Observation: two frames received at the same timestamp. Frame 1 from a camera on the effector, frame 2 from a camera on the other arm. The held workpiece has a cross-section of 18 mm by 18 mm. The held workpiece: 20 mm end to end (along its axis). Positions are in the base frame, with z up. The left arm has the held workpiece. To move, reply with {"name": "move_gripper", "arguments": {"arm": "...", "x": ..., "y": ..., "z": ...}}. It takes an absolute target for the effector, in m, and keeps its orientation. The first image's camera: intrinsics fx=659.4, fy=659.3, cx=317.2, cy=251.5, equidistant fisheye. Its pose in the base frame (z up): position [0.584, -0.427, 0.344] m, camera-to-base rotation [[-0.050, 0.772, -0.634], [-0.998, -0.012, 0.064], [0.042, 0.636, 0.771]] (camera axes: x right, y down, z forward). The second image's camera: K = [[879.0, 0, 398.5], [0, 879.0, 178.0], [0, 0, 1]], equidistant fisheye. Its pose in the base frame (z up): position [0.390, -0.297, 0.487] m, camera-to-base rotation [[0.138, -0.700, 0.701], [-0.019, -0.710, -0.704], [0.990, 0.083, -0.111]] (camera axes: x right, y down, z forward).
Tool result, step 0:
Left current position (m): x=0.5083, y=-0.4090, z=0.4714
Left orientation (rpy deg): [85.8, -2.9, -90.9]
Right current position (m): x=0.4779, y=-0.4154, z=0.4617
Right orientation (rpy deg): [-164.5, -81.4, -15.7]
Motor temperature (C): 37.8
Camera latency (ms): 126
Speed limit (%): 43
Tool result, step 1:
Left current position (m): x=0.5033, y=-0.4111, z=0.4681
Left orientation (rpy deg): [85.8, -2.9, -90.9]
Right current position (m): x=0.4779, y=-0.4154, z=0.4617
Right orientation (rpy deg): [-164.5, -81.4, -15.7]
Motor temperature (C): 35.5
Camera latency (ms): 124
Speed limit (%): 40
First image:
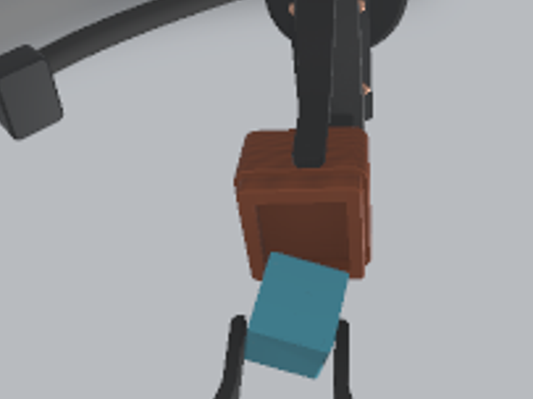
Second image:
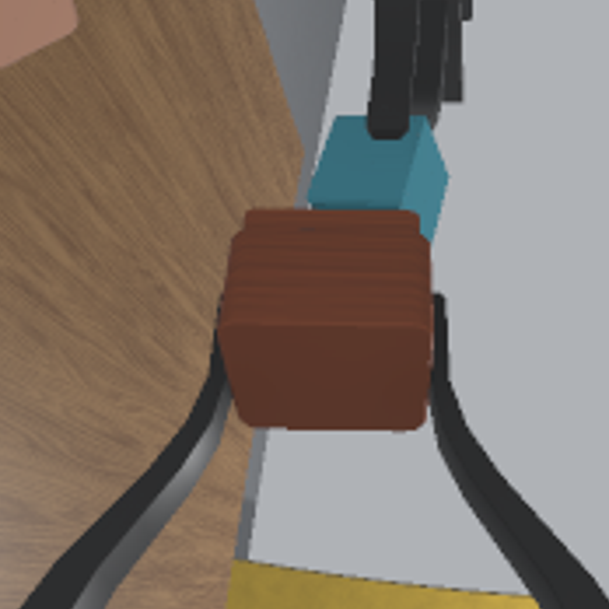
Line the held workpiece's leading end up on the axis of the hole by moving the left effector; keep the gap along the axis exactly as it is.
{"name": "move_gripper", "arguments": {"arm": "left", "x": 0.5025, "y": -0.4105, "z": 0.4626}}
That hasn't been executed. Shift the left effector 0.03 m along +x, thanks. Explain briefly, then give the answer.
Now at x=0.5033, y=-0.4111, z=0.4681
Move by x=0.0300, y=0.0000, z=0.0000
x: 0.5033 + 0.0300 = 0.5333
y: -0.4111 + 0.0000 = -0.4111
z: 0.4681 + 0.0000 = 0.4681
=> {"name": "move_gripper", "arguments": {"arm": "left", "x": 0.5333, "y": -0.4111, "z": 0.4681}}
